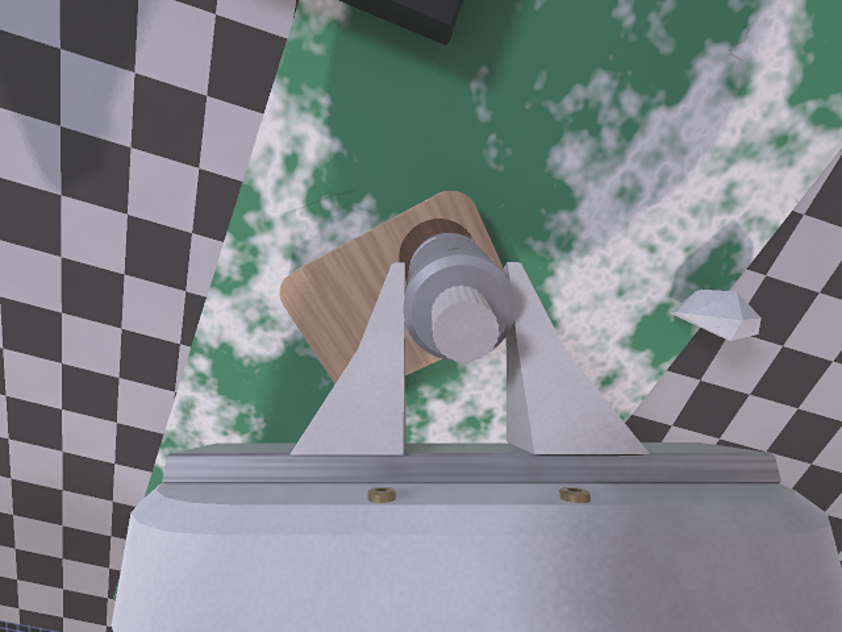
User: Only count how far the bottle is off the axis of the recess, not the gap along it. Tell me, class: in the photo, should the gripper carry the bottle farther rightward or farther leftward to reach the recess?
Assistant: It should carry it farther leftward.
